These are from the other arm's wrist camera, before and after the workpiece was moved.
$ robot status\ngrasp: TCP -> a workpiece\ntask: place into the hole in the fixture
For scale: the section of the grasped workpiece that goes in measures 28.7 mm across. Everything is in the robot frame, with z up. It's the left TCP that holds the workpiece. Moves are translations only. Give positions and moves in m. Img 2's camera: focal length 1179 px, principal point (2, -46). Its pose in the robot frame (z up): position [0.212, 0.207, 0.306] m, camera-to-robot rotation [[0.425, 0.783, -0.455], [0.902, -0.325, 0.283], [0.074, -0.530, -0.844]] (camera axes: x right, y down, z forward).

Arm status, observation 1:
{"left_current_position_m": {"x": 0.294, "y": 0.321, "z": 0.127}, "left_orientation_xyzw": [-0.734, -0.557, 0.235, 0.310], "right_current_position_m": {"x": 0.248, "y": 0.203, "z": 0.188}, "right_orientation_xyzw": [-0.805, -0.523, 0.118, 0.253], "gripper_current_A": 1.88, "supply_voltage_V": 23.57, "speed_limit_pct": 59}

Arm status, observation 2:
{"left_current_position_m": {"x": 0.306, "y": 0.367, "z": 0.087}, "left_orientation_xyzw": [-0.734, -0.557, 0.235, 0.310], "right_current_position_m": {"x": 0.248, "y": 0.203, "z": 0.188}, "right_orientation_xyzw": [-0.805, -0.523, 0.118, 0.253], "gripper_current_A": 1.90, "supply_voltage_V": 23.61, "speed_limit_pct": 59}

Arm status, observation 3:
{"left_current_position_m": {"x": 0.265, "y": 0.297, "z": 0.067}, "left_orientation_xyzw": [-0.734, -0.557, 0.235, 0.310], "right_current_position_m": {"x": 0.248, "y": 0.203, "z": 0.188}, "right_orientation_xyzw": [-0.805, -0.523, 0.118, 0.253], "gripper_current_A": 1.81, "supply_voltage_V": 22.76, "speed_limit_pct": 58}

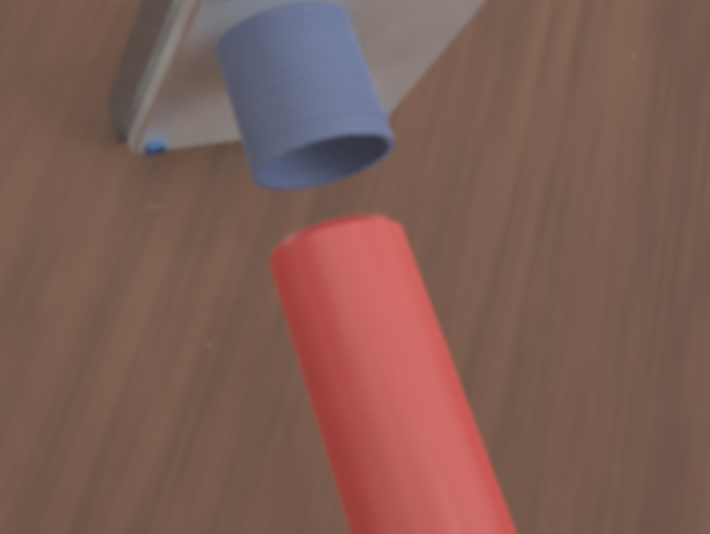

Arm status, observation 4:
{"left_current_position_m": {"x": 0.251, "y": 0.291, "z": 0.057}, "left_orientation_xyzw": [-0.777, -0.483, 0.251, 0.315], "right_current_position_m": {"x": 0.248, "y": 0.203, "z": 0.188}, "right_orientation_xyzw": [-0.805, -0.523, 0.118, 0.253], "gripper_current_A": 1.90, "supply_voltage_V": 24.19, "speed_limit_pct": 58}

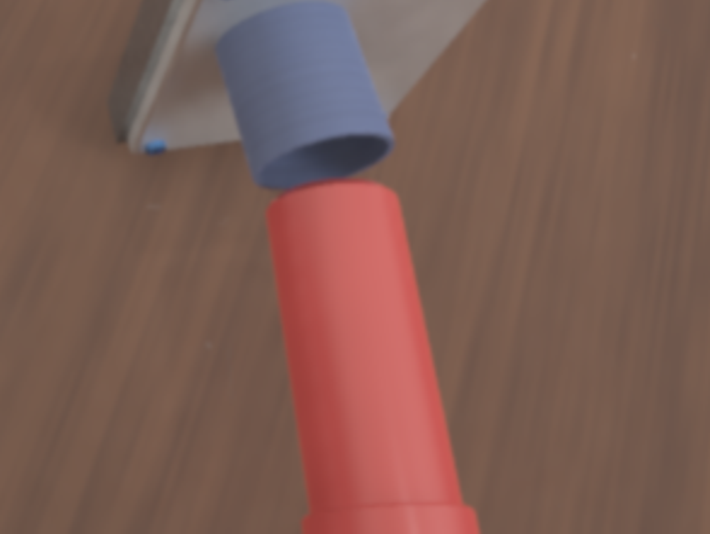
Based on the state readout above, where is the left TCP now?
{"x": 0.251, "y": 0.291, "z": 0.057}
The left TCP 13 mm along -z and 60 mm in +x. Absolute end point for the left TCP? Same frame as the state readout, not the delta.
{"x": 0.311, "y": 0.291, "z": 0.044}
